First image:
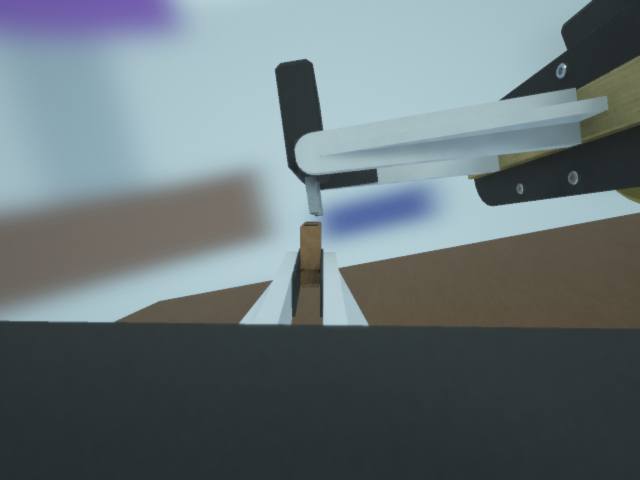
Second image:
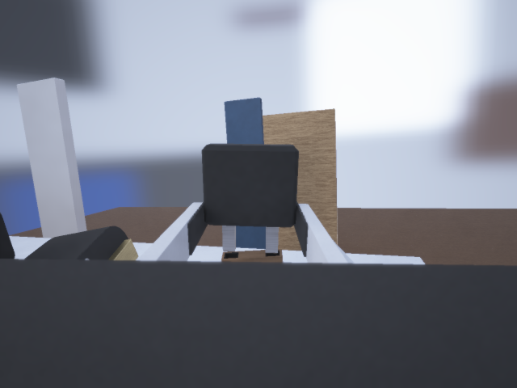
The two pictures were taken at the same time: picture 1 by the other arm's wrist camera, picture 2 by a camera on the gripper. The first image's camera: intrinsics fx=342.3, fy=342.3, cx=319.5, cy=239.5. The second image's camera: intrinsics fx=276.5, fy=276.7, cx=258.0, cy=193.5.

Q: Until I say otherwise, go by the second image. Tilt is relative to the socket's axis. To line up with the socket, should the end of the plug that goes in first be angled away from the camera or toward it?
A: away
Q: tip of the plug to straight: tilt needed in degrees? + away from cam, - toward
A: +8°
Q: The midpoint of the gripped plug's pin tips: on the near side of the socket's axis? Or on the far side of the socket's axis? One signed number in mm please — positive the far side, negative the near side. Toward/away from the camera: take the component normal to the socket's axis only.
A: -2.3
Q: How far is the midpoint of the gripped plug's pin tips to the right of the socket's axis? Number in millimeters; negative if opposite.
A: -0.6
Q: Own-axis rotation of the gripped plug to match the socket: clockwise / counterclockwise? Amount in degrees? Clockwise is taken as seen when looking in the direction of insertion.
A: counterclockwise, 3°
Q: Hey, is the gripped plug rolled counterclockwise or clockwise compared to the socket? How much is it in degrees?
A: clockwise, 3°
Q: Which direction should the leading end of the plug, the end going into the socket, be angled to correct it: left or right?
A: right
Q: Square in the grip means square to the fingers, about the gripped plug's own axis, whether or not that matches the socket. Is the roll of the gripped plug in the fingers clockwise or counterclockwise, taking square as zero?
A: clockwise
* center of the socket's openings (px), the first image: [311, 223]
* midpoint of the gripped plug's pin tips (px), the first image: [317, 215]
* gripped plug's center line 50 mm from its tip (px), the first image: [301, 95]
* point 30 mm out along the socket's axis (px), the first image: [312, 150]
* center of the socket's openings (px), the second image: [251, 254]
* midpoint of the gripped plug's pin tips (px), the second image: [250, 251]
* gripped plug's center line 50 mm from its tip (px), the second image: [250, 154]
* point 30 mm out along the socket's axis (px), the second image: [247, 203]
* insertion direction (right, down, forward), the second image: [0.06, 0.92, 0.38]
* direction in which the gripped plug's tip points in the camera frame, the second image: [-0.01, 0.97, 0.25]
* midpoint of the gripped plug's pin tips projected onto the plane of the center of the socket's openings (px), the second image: [251, 256]
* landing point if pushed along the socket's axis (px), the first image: [317, 223]
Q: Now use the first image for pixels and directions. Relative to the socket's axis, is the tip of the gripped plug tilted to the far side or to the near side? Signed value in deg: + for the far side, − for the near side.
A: -4
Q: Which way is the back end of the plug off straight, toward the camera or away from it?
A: Away from the camera, by 4°.
